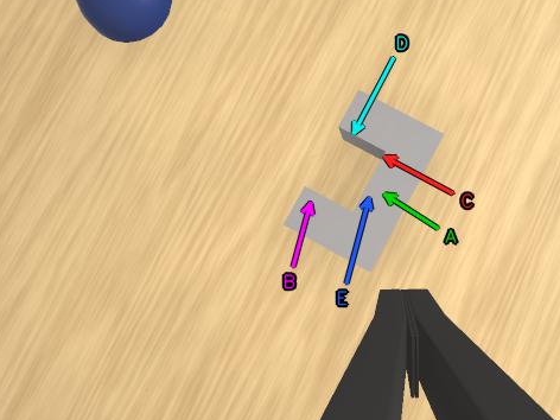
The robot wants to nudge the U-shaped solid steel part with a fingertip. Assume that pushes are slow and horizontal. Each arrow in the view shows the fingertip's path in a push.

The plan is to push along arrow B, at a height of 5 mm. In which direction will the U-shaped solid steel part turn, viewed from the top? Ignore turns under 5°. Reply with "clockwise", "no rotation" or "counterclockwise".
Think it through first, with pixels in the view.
The push goes from [293, 265] to [310, 203].
In the view, it goes mostly up.
The center of mass is at [371, 185].
The push's line passes left of the center of mass.
Pushing up, left of the center of mass, turns it clockwise.
Answer: clockwise
